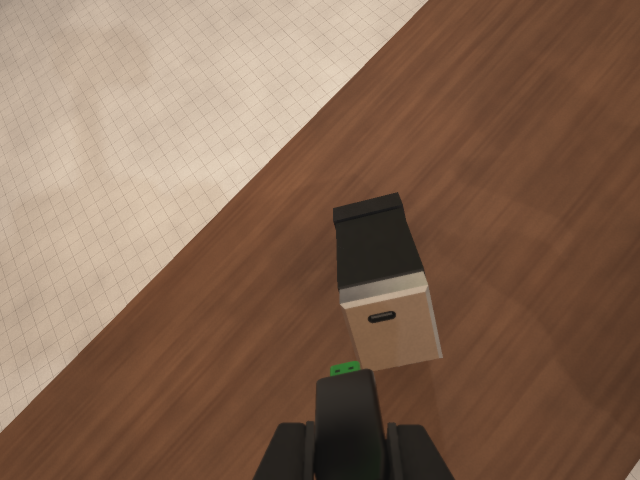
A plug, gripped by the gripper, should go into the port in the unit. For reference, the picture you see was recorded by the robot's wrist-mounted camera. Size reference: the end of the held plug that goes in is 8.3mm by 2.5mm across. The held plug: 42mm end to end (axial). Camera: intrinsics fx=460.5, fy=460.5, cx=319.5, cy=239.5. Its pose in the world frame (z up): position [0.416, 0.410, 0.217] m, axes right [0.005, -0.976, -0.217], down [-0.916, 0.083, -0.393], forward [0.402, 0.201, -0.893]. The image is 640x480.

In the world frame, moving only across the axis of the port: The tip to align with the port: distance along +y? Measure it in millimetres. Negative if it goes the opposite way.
-12.1
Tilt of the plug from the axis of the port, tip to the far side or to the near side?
Far side
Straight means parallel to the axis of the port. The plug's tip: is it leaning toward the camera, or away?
away
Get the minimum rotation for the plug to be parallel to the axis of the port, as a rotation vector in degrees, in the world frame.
[0, -7, -2]
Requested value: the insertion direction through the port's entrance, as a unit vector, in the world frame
[0.76, 0.12, -0.64]
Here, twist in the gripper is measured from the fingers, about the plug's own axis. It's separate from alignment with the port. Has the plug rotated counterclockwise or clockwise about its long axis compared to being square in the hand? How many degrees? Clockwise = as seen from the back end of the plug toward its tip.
Counterclockwise, 15°
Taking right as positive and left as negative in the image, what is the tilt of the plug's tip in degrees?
-2°
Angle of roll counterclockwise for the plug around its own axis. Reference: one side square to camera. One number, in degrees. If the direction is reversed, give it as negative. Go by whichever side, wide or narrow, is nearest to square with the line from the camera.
10
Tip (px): [344, 366]
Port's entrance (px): [381, 317]
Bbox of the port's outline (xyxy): [367, 310, 396, 323]
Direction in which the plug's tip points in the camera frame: [0.01, -0.31, 0.95]
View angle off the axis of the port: 35°
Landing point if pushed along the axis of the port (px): [342, 319]
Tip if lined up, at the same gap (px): [389, 364]
